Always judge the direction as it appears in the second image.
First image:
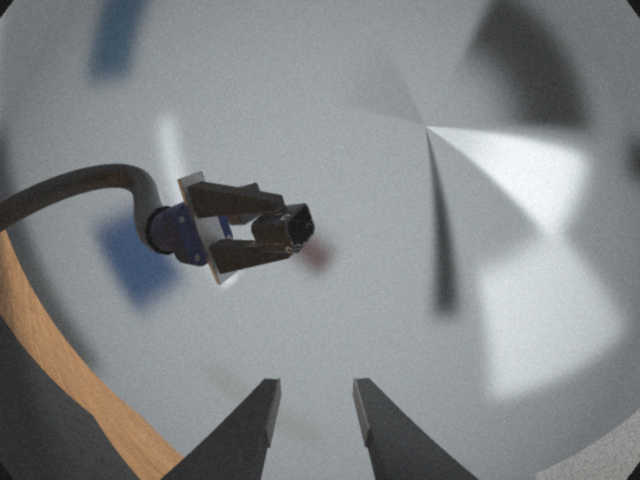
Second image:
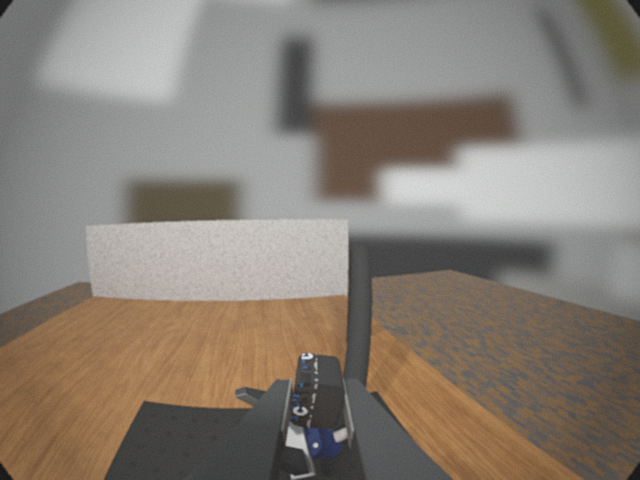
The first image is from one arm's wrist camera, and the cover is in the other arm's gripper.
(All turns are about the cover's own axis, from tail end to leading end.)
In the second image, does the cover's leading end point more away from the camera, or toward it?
away
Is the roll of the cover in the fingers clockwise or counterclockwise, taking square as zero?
clockwise
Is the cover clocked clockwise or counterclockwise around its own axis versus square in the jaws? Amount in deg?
clockwise, 8°
